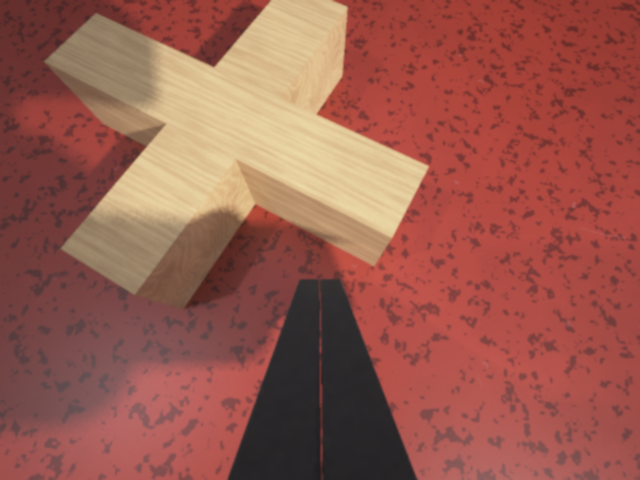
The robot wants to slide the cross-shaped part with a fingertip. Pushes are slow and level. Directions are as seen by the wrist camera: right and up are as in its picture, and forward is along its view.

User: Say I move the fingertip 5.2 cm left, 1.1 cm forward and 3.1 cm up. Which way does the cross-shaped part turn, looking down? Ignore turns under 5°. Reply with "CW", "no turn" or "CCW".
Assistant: CW

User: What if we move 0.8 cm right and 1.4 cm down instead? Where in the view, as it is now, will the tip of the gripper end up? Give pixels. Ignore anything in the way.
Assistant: (342, 339)

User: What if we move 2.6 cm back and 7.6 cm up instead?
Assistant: (320, 26)

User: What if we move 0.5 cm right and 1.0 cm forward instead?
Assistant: (332, 293)

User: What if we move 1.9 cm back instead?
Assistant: (320, 311)

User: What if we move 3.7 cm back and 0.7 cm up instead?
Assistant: (320, 299)
